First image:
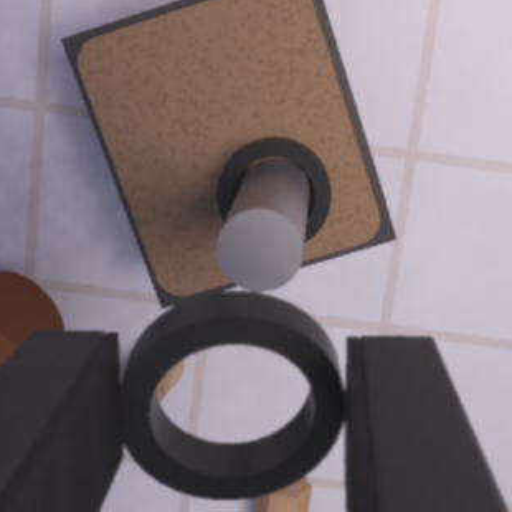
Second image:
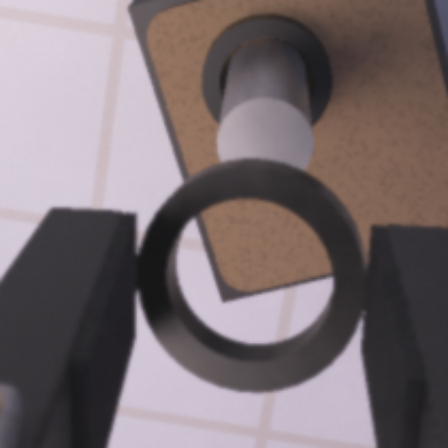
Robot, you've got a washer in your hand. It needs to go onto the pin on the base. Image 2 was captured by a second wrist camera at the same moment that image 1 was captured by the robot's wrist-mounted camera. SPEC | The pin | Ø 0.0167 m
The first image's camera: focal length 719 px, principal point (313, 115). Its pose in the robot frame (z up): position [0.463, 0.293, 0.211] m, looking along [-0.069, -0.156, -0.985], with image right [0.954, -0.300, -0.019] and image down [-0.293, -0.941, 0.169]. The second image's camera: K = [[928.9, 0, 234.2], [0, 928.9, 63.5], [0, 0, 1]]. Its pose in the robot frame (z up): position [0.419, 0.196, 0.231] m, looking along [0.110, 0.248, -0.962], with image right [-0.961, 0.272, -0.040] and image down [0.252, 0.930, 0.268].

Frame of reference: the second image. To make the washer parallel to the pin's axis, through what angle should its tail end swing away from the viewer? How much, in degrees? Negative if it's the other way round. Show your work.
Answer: If it were straight, the washer would be seen about 28° from end-on
It's seen about 19° from end-on
Its tail end leans 28 - 19 = 9° toward the viewer, so its leading end points away from the viewer
Answer: 9
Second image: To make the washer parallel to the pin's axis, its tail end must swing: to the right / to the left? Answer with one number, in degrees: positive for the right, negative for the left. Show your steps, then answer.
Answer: Leading end at (254, 266)
10 mm back along its center line: (244, 293)
If it were straight, that would be at (253, 308)
The difference has a component of 9.5 px to the left
At about 8.71 px/mm, that's 9.5 / 8.71 = 1.1 mm
Its tail end leans asin(1.1 / 10) = 6° that way, so its leading end points to the right
Answer: 6
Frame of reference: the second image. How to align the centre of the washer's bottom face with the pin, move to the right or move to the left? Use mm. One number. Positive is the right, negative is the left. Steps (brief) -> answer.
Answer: Leading end at (254, 266), pin at (265, 144)
Gap along the axis ≈ 45.7 mm
Pushed straight on, it lands at (260, 140)
Its miss has a component of 5.3 px to the left
Scale that way ≈ 5.79 px/mm
Offset = 5.3 / 5.79 = 0.9 mm
Answer: 0.9
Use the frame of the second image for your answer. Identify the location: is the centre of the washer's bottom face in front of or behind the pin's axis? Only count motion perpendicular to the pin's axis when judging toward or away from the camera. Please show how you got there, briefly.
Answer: The second image: leading end at (254, 266), pin at (265, 144)
The first image: leading end at (233, 381), pin at (259, 250)
Let g be the gap along the axis, d the offset away from the second image's camera, and s the offset to the right in the second image
s ≈ -0.9 mm
In the second image it looks 15.3 mm out along the axis: 0.35 g + 0.94 d + 0.01 s = 15.3
In the first image it looks 16.9 mm out along the axis: 0.36 g - 0.9 d + 0.25 s = 16.9
Solving: g = 45.7 mm, d = -0.7 mm
Answer: in front
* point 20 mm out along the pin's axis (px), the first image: (248, 294)
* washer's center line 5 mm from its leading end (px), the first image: (233, 409)
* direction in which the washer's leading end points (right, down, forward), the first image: [-0.09, -0.33, 0.94]
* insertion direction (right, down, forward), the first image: [0.02, -0.17, 0.99]
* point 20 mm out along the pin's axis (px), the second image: (264, 190)
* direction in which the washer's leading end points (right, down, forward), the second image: [0.15, -0.09, 0.98]
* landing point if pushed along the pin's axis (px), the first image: (264, 254)
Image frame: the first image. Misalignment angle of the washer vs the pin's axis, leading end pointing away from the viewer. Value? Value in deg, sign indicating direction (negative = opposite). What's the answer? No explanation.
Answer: -8
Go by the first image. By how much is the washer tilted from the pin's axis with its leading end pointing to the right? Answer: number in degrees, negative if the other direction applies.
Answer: -9
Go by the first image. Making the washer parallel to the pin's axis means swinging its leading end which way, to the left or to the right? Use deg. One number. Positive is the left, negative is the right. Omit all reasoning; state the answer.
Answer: -9
